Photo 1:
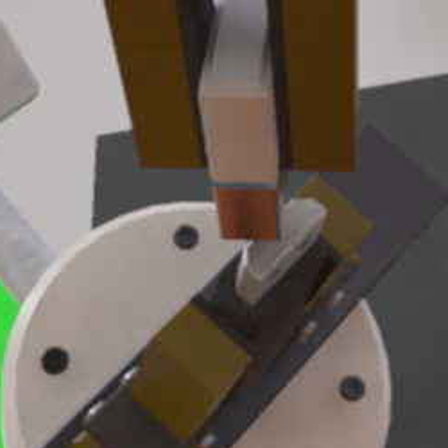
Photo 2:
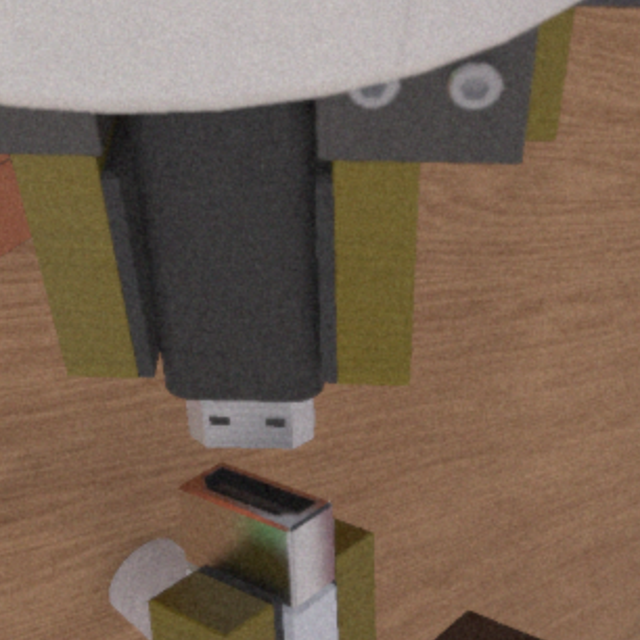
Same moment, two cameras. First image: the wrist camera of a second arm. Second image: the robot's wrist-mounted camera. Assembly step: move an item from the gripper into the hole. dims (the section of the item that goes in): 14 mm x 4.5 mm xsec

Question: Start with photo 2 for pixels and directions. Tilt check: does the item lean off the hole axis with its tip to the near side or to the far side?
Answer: far side
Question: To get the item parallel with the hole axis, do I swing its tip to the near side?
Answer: yes
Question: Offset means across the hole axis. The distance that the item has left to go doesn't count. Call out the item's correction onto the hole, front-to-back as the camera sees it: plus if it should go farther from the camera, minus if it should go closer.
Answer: -4.2 mm
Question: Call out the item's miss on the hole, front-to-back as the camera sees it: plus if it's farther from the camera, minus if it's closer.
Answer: +4.2 mm
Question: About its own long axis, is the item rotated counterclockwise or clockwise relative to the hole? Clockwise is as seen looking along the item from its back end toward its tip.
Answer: counterclockwise
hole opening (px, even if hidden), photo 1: [257, 191]
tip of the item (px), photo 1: [282, 233]
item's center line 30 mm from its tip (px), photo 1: [253, 321]
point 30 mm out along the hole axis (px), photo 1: [271, 323]
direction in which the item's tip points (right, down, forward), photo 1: [0.21, -0.52, -0.83]
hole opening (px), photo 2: [253, 493]
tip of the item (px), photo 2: [252, 435]
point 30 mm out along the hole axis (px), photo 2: [236, 237]
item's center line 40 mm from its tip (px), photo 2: [225, 120]
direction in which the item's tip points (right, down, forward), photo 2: [0.02, 0.76, 0.65]
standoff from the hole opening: 0.51 cm
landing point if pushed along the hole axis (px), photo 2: [254, 475]
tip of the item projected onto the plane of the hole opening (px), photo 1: [279, 207]
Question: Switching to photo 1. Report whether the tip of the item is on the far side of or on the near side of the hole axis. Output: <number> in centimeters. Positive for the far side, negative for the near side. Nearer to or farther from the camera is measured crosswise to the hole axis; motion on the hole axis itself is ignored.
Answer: -0.32
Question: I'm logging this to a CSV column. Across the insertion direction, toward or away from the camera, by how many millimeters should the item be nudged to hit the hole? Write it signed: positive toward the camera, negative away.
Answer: -3.2
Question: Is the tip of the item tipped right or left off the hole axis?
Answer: right
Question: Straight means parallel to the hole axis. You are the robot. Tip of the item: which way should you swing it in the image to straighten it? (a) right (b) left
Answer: b
